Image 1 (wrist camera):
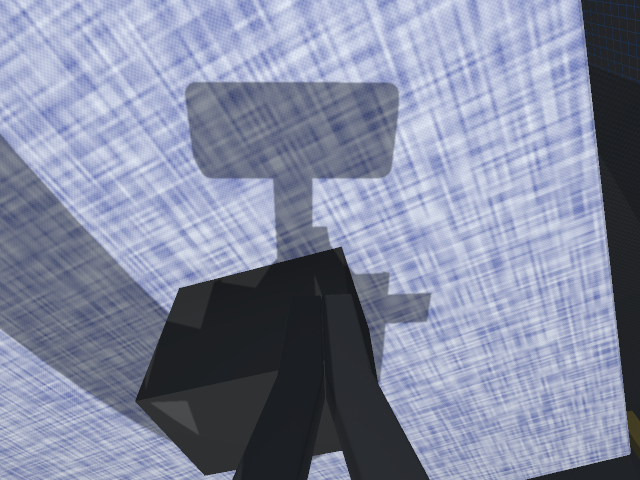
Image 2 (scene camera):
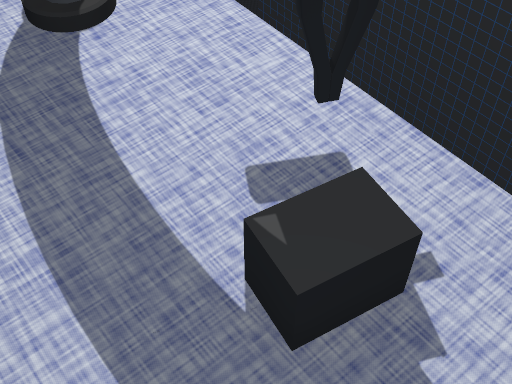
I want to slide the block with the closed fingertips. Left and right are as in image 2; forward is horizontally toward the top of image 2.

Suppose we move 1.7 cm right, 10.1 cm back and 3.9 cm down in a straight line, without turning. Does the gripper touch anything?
Yes
